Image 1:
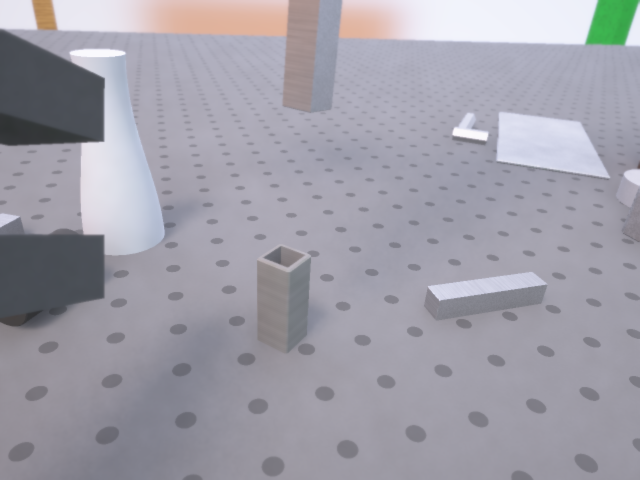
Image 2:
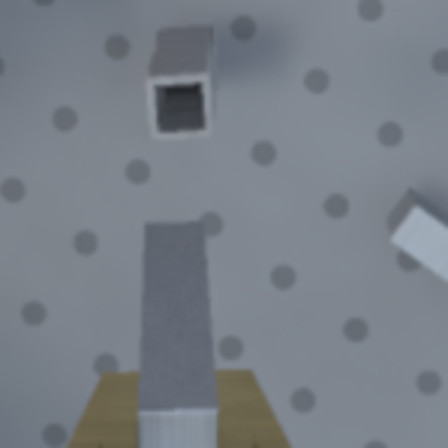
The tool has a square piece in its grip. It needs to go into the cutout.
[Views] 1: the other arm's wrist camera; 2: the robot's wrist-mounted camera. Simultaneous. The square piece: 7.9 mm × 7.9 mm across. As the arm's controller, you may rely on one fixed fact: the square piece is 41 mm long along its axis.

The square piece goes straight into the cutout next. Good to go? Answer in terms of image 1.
No. Swing the square piece's back end 2 deg left and 3 deg closer to the camera, pivoting on its tip. Roll it 4 deg counterclockwise, as seen from its back end. Shift the square piece 4.3 mm left and 1.7 mm farther from the camera. Then slide it straight in.
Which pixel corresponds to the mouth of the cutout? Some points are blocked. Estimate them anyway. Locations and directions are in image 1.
(284, 256)
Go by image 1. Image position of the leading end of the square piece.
(307, 108)
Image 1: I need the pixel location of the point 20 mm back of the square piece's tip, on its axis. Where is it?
(315, 10)
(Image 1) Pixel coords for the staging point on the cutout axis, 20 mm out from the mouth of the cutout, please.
(286, 186)
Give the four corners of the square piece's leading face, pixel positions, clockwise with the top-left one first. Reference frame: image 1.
(282, 106), (304, 103), (331, 109), (310, 113)
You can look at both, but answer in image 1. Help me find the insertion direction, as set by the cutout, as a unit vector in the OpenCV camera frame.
[-0.06, 0.88, 0.48]
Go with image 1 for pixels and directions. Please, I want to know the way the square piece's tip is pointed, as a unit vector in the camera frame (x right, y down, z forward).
[-0.09, 0.90, 0.43]
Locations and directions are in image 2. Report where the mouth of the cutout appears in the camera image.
(180, 107)
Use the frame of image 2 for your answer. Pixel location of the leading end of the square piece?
(174, 250)
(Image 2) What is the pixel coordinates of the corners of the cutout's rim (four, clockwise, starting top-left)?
(153, 85), (202, 81), (206, 130), (157, 133)
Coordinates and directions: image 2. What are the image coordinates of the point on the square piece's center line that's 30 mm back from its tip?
(177, 384)
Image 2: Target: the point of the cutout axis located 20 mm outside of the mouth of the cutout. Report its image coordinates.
(173, 156)
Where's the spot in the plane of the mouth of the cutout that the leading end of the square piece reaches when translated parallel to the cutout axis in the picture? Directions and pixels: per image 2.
(188, 134)
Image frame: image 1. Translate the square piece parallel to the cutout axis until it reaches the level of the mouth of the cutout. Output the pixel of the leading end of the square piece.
(300, 260)
